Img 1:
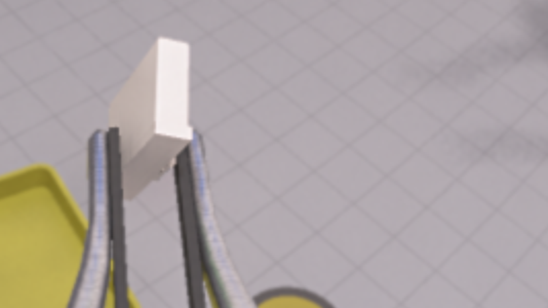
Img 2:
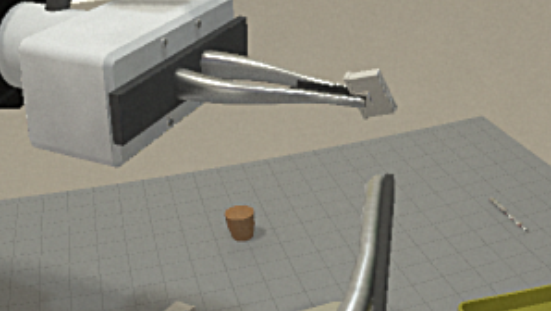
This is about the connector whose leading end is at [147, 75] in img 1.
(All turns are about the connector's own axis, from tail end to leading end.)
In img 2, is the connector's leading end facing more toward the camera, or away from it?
toward

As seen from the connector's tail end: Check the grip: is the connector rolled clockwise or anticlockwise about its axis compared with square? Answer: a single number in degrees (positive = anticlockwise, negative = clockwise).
-17

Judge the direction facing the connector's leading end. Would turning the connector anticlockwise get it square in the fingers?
no

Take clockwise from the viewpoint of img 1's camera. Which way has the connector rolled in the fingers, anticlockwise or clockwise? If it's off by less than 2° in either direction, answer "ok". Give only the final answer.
clockwise
